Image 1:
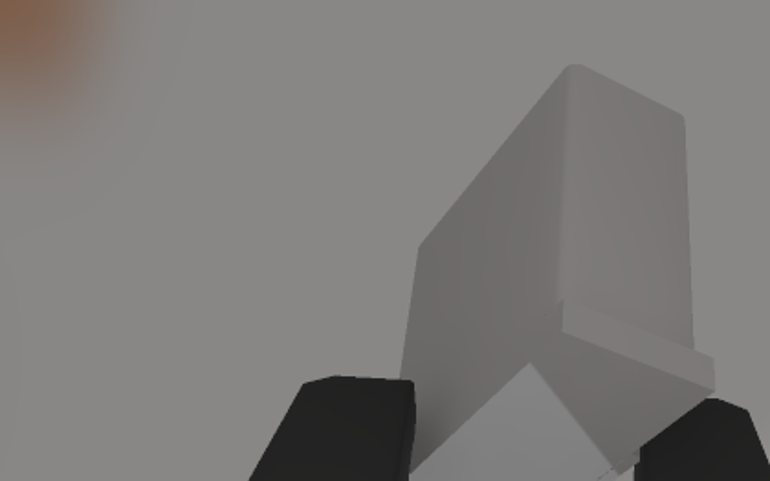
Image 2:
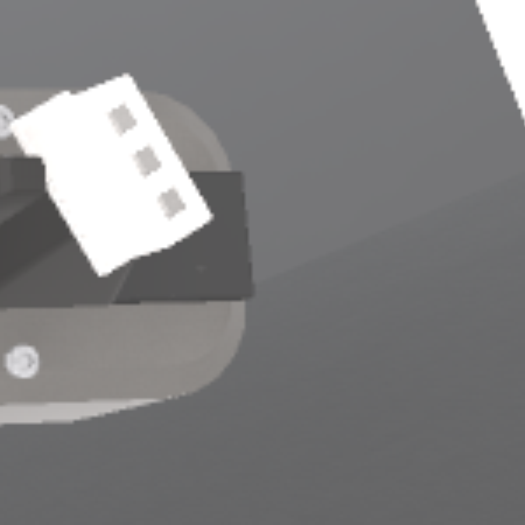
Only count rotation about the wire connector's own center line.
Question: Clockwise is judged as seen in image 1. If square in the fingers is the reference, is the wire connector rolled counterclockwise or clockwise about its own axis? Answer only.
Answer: clockwise

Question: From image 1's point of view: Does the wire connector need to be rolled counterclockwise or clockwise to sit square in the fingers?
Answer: counterclockwise

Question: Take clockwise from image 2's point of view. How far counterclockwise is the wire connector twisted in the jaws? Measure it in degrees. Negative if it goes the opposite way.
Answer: 28
